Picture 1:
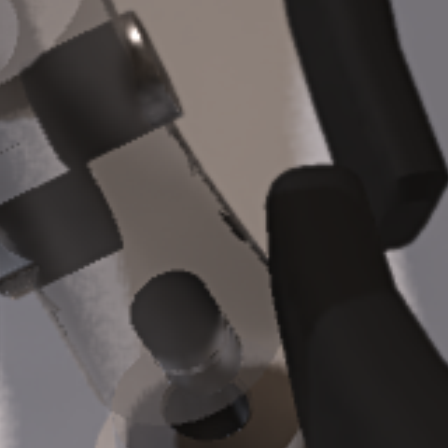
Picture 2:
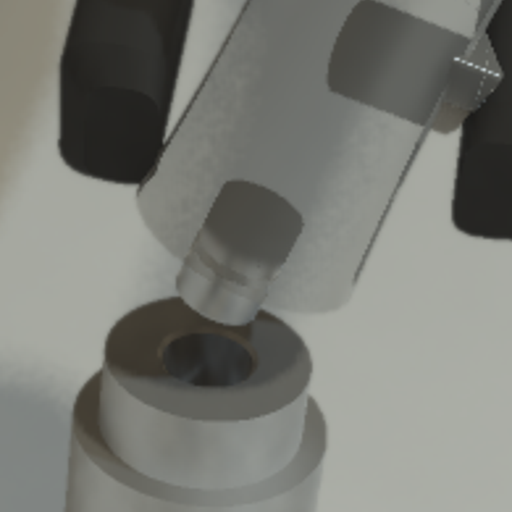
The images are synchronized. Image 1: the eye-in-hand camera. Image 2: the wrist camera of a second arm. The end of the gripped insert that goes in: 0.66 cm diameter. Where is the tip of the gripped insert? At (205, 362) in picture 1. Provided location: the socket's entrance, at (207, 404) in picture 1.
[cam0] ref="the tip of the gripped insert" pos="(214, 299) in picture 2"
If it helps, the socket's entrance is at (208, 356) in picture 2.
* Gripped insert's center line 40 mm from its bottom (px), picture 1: (6, 59)
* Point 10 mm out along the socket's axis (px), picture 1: (201, 319)
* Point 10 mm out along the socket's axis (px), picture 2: (221, 247)
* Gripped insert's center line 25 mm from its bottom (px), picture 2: (366, 11)
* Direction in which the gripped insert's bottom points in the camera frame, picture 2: [-0.39, 0.77, 0.51]
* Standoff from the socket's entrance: 5.2 mm
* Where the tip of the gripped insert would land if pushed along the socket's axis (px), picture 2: (207, 355)
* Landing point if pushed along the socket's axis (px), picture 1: (208, 405)
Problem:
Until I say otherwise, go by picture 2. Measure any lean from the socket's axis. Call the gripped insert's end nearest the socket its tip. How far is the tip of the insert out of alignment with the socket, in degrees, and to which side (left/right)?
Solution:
19 degrees, left
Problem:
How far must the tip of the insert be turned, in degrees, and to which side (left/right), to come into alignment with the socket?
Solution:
19 degrees, right
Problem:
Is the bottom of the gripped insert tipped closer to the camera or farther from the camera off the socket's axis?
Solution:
Closer
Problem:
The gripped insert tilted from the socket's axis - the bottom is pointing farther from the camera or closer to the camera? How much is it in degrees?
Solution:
Closer, 7°
